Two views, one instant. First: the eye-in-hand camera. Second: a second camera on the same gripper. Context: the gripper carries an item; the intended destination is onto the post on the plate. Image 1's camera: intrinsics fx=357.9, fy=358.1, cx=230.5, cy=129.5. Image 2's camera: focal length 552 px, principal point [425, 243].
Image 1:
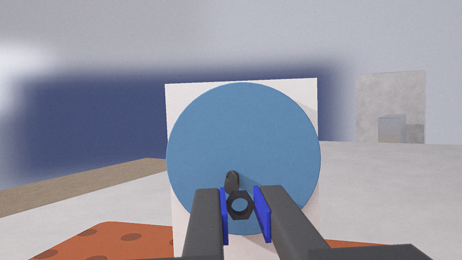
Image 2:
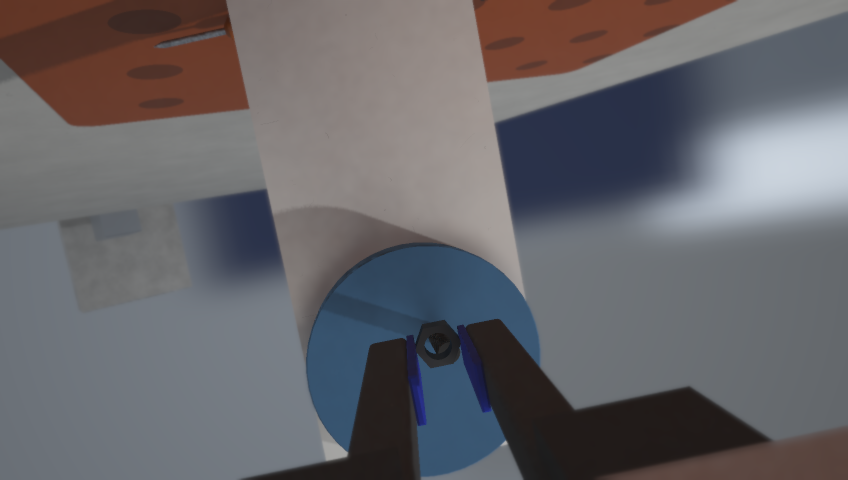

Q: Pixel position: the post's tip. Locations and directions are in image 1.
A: [231, 187]
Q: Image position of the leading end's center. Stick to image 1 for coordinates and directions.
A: [239, 202]
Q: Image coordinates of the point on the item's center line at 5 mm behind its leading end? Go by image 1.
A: [240, 206]
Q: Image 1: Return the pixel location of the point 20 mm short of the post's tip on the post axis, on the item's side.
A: [229, 202]
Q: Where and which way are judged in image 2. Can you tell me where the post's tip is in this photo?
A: [449, 352]
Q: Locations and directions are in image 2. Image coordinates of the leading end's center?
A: [436, 340]
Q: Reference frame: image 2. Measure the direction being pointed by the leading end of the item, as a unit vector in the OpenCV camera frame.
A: [-0.05, -0.08, 1.00]
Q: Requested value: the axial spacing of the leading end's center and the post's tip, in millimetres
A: 4.3 mm
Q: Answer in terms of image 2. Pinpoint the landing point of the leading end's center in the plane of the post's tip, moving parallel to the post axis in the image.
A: [434, 336]
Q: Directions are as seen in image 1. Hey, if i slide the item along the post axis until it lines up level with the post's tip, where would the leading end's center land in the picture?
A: [239, 199]
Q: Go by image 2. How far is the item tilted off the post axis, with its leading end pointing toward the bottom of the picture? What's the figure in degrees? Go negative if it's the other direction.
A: -0.9
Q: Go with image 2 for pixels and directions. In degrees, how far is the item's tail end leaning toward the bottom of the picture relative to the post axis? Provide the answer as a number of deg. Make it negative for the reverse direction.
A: 0.9
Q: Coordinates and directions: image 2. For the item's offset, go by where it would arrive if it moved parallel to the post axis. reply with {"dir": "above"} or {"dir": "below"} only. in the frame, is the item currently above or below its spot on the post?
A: {"dir": "above"}
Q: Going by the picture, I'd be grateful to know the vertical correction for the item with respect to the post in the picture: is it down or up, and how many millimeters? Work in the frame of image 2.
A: Down, 4.3 mm
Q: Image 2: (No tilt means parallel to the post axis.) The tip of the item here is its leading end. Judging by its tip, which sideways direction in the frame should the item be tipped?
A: Left
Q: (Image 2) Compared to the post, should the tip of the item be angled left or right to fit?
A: Left.
